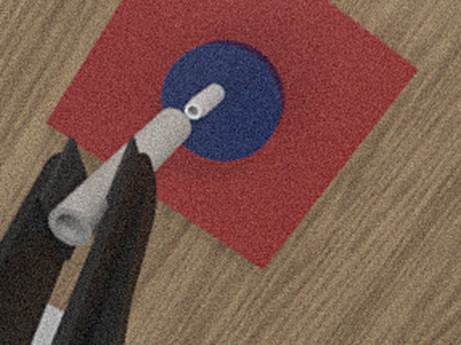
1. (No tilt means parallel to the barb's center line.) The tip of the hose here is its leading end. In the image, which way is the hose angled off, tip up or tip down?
Tip up

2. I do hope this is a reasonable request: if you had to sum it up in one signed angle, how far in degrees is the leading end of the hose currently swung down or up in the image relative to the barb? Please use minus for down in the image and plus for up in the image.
+12°

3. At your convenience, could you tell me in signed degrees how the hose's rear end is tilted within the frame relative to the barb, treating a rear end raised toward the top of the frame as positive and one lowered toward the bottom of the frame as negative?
-12°

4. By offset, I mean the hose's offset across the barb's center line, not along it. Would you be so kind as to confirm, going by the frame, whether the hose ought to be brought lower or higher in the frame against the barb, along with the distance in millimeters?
Higher, 2 mm

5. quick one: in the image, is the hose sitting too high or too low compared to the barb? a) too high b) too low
b

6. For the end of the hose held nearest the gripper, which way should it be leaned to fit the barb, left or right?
right

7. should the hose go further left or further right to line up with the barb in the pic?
further right
